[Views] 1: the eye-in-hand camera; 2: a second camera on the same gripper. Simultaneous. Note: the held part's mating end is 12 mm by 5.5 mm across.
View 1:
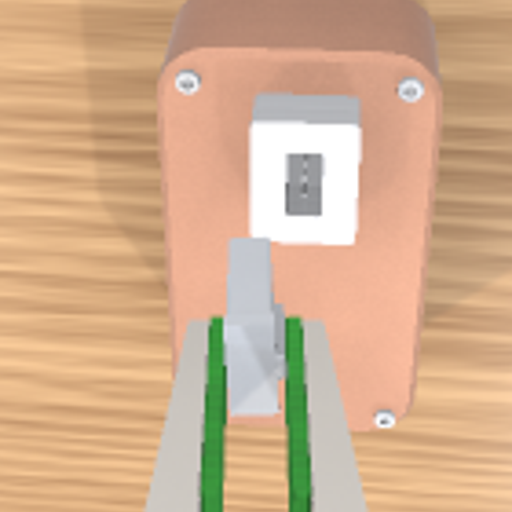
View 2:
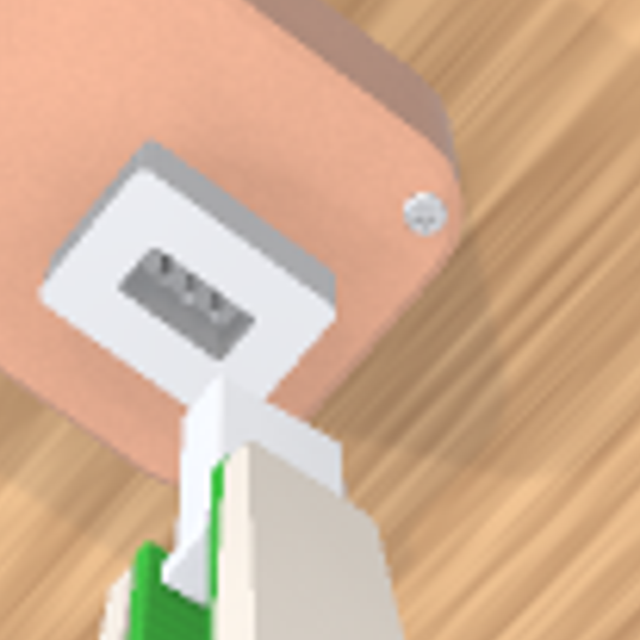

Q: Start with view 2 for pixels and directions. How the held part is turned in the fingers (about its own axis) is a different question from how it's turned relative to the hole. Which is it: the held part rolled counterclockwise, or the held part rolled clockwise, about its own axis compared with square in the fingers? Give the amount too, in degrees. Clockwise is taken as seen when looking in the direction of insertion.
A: counterclockwise, 3 deg
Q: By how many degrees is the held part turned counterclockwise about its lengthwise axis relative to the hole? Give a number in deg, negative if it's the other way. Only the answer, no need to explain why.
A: 3
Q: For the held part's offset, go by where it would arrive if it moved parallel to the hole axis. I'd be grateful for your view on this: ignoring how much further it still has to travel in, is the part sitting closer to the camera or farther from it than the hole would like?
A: closer
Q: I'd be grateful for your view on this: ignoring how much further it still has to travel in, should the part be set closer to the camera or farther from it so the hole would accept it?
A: farther
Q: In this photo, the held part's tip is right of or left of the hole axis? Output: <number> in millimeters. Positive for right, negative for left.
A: 8
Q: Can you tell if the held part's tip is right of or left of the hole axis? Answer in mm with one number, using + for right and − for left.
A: 8
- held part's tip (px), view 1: (251, 274)
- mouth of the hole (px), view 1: (304, 185)
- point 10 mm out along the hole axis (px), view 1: (301, 224)
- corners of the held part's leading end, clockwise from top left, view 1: (228, 237), (269, 235), (274, 309), (234, 311)
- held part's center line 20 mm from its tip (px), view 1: (251, 368)
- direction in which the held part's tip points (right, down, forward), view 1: [0.00, -0.44, 0.90]
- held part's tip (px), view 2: (262, 431)
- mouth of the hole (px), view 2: (186, 304)
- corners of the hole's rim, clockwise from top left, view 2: (153, 244), (256, 320), (219, 363), (116, 288)
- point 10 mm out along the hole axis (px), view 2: (178, 349)
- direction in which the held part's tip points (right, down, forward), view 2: [0.00, -0.44, 0.90]
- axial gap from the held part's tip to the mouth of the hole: 28 mm
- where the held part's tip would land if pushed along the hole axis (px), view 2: (274, 291)
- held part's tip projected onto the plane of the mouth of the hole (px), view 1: (265, 154)
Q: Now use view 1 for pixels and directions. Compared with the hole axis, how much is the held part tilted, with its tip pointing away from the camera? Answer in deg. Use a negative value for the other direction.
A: 7
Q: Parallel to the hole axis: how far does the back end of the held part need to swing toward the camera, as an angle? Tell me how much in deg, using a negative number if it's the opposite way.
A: -7
